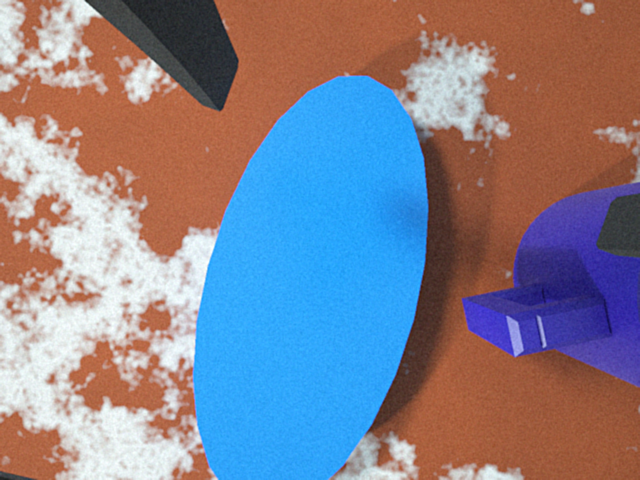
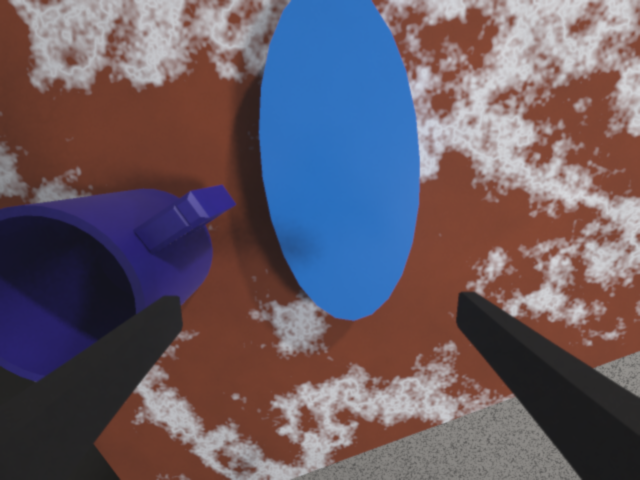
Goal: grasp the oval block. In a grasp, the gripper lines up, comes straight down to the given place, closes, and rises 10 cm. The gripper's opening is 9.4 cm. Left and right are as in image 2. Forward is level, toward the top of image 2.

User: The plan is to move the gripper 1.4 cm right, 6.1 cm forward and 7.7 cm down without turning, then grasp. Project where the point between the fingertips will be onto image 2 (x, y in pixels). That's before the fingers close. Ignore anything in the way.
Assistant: [345, 139]

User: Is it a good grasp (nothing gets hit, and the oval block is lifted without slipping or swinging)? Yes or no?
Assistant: Yes
